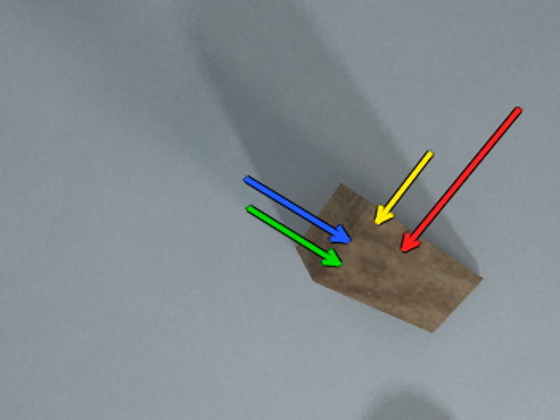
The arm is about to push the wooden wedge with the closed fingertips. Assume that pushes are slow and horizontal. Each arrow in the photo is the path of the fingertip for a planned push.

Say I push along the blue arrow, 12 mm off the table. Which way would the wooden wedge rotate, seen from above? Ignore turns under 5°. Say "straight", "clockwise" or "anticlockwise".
straight
